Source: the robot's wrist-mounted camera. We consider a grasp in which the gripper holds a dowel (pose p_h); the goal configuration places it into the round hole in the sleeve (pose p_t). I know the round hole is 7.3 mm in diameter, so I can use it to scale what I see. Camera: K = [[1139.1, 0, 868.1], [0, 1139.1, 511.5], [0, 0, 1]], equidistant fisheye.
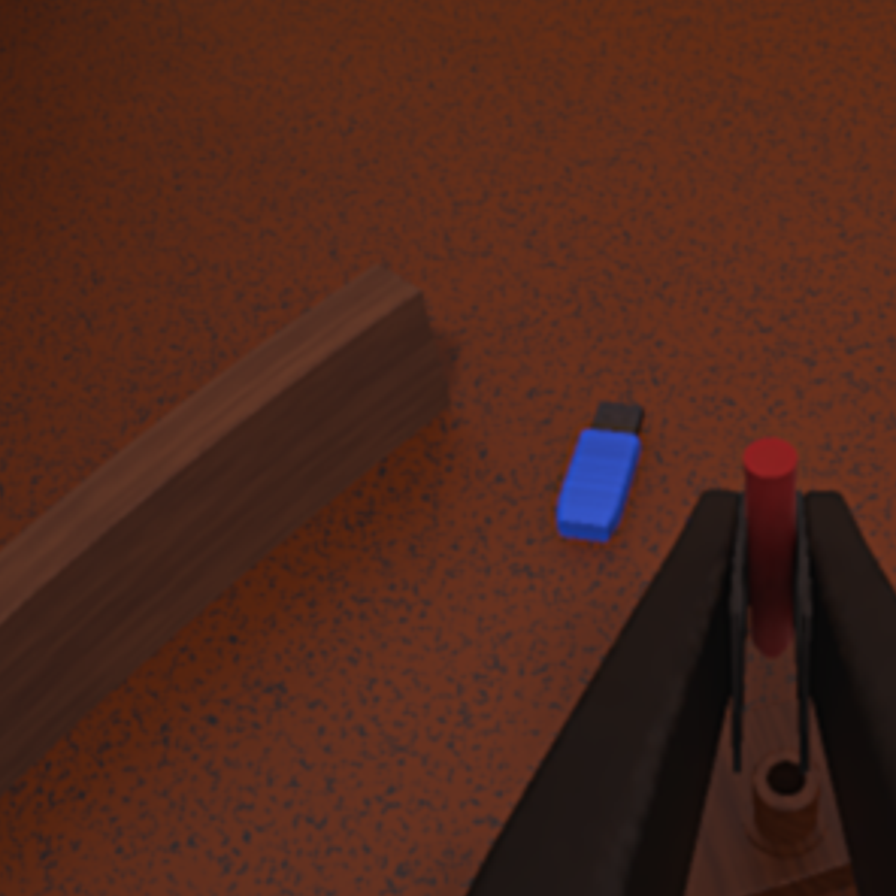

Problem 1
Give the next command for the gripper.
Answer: Move the dowel 2.7 mm right. Then guide it straight in.
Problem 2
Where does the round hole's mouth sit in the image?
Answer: (786,778)
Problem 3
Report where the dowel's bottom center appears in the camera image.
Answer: (771,648)
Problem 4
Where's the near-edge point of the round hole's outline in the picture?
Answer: (786,796)
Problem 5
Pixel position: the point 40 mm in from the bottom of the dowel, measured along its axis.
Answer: (770,465)
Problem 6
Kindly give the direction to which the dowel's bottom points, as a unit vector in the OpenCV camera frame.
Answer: [-0.06, 0.64, 0.77]
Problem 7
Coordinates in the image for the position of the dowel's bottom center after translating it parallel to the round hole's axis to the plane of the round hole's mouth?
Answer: (771,776)
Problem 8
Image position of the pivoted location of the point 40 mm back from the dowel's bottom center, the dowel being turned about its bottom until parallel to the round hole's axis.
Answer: (773,468)
